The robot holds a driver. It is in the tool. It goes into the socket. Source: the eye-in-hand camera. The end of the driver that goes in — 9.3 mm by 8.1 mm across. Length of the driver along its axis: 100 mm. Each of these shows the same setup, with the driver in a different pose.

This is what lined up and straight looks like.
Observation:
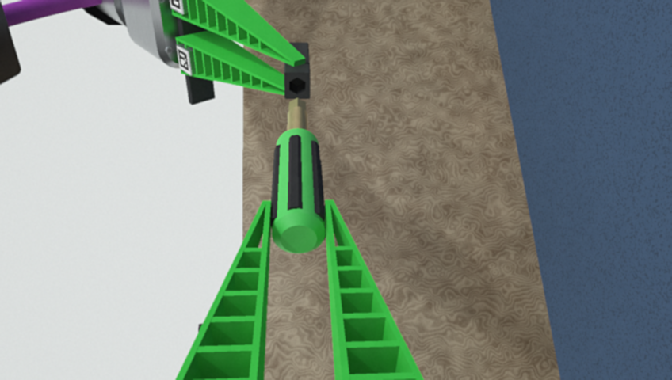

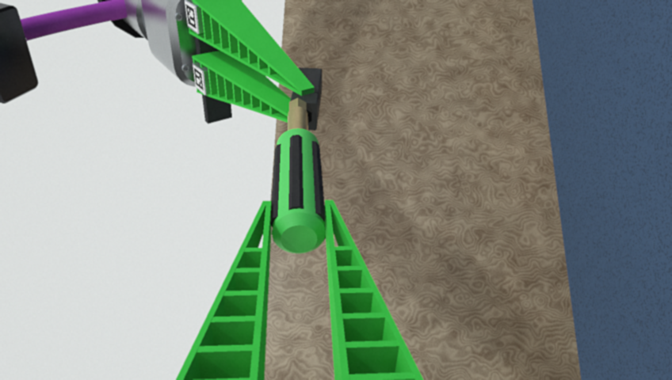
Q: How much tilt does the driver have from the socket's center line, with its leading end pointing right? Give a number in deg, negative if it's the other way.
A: -5.6

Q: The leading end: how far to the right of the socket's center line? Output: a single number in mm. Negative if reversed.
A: -4

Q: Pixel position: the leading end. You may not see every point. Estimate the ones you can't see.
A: [297, 105]

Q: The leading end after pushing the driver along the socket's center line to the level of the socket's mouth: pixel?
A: [297, 105]

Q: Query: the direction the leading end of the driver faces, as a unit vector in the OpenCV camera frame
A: [-0.06, -0.58, 0.81]

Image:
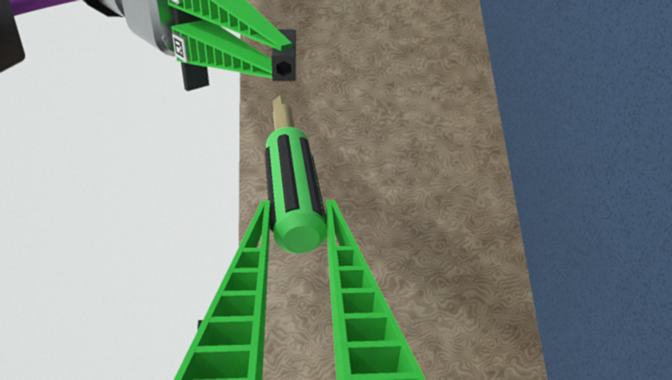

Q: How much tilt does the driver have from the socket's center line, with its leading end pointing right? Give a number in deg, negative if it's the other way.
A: -5.0

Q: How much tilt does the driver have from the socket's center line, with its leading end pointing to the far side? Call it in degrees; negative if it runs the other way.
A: -0.8

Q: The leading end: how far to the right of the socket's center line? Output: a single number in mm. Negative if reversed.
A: 0

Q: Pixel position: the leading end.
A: [281, 103]

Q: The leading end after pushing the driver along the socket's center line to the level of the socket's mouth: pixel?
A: [283, 65]

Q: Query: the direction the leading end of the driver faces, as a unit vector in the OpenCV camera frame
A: [-0.15, -0.59, 0.79]

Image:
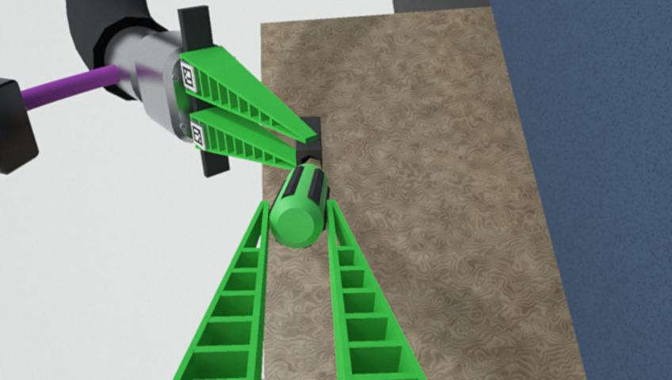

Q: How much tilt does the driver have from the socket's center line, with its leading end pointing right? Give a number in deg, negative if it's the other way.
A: 3.6

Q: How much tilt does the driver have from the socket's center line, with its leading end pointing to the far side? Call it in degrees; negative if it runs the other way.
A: 16.1

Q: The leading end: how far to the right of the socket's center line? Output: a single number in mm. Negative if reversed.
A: 2

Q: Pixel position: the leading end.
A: [312, 166]

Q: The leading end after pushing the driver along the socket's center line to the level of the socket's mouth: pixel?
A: [312, 164]

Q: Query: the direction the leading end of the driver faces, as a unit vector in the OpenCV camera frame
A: [0.01, -0.24, 0.97]

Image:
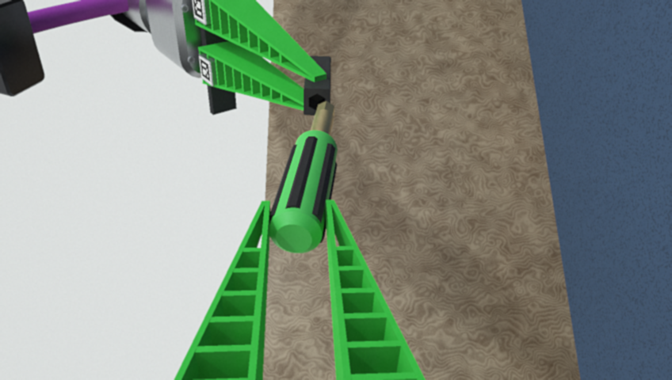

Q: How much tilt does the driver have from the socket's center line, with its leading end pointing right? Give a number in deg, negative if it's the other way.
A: 5.6

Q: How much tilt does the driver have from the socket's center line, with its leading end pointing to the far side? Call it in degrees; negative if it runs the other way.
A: 0.4

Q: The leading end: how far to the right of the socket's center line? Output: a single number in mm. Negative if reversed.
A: 5

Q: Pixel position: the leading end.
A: [326, 109]

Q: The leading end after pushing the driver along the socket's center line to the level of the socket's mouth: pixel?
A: [326, 99]

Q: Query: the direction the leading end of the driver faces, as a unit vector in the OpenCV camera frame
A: [0.09, -0.56, 0.82]

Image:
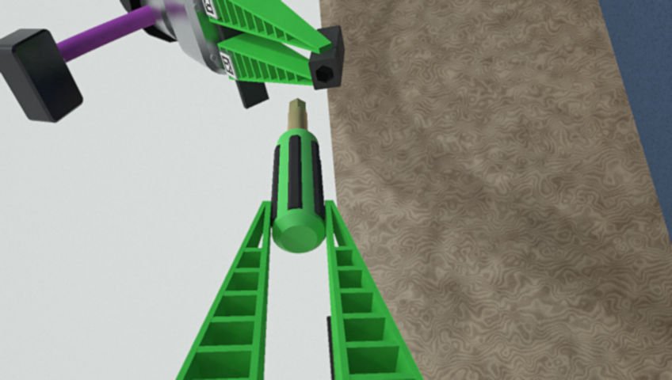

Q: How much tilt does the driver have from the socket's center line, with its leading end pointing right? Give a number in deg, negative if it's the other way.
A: -6.5

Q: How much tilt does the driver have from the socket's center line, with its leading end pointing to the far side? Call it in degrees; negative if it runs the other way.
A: 2.8

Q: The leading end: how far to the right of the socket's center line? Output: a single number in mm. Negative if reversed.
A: -10

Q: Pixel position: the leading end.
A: [297, 105]

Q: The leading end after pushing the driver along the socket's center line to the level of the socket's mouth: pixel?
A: [299, 99]

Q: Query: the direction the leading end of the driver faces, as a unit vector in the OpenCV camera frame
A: [-0.06, -0.58, 0.81]

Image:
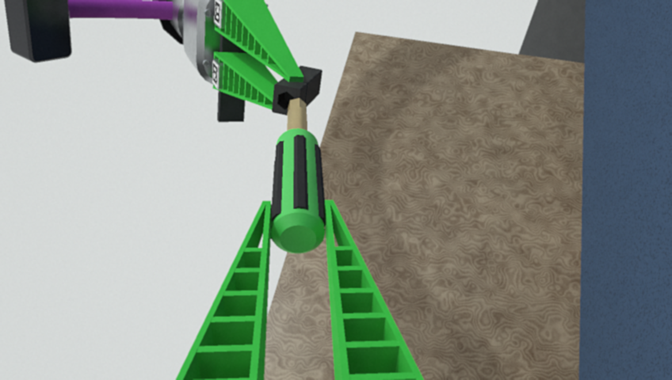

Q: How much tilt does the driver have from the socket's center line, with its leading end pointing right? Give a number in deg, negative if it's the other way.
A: -16.1

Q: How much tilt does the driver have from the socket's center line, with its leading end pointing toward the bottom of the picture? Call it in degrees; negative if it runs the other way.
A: -10.2

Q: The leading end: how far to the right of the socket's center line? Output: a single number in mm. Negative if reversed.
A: 7

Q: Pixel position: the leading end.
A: [297, 105]

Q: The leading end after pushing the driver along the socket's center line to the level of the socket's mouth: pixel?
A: [299, 103]

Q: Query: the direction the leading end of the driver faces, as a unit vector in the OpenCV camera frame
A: [-0.06, -0.58, 0.81]

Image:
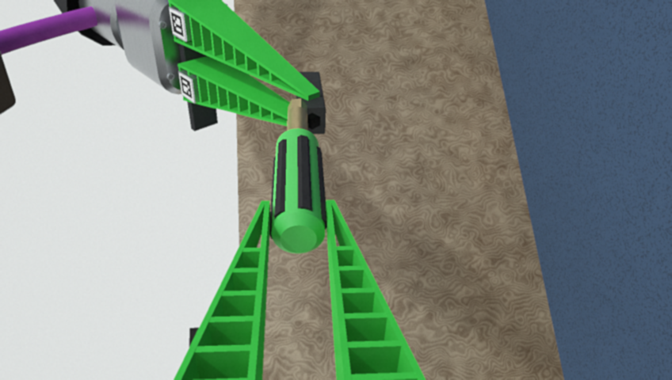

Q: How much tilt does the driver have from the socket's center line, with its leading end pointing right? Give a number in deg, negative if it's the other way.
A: 1.8

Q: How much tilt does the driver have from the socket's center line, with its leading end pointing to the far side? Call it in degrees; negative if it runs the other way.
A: 0.5

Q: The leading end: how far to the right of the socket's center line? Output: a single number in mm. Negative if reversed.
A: -7

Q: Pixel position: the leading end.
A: [297, 105]

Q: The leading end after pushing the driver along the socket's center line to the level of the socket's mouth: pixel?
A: [297, 104]

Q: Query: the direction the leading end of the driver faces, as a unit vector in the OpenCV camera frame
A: [-0.06, -0.58, 0.81]
